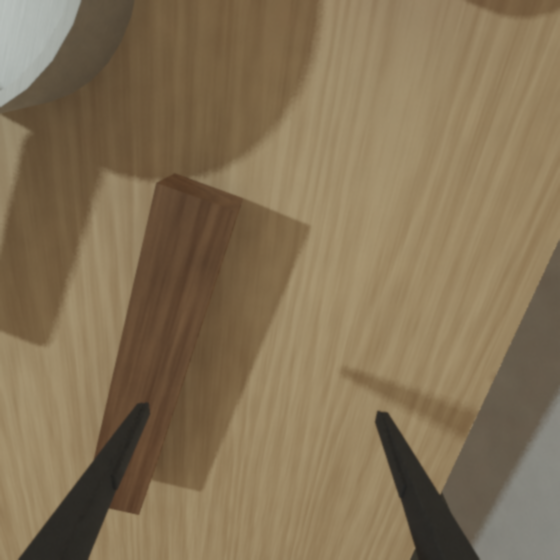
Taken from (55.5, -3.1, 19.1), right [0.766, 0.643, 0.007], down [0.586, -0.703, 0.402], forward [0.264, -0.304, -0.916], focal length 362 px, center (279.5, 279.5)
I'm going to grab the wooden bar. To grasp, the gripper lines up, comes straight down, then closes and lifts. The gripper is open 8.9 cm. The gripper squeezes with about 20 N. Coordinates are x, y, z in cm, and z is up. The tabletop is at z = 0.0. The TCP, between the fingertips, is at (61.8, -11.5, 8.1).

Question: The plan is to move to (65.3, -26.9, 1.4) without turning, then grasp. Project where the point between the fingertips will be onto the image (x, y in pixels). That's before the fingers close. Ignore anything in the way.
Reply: (170, 492)

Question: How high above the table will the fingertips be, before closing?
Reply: 1.4 cm

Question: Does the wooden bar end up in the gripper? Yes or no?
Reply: No
